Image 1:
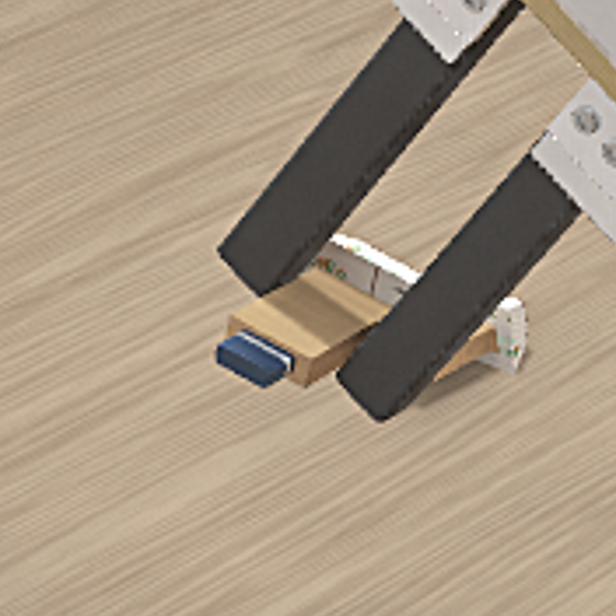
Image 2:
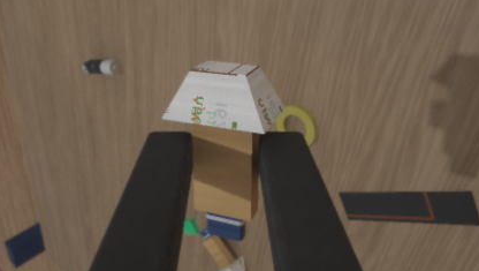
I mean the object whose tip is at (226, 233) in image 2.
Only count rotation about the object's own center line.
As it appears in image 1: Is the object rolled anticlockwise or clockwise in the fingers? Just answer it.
anticlockwise
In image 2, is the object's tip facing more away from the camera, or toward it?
away
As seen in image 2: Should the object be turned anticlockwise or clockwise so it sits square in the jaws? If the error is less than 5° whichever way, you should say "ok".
anticlockwise
